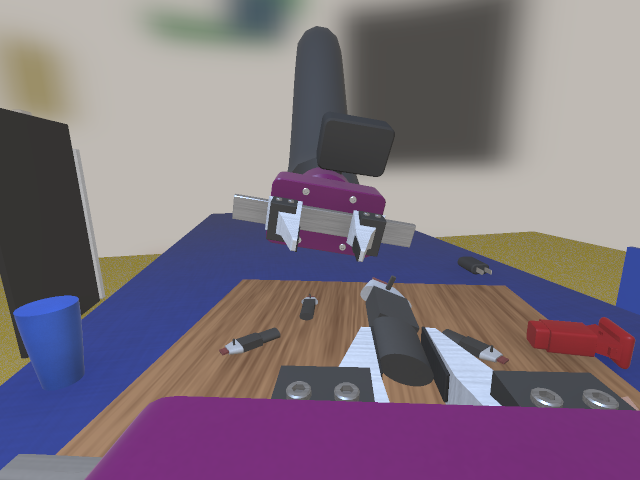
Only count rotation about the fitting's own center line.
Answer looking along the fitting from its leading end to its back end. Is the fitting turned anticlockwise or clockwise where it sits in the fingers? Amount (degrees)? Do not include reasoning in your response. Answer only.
23° anticlockwise
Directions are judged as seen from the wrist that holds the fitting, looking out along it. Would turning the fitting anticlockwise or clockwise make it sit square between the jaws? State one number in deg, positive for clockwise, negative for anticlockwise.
-23
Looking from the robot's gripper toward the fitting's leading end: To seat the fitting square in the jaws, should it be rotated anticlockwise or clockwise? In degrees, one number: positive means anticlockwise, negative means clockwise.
23
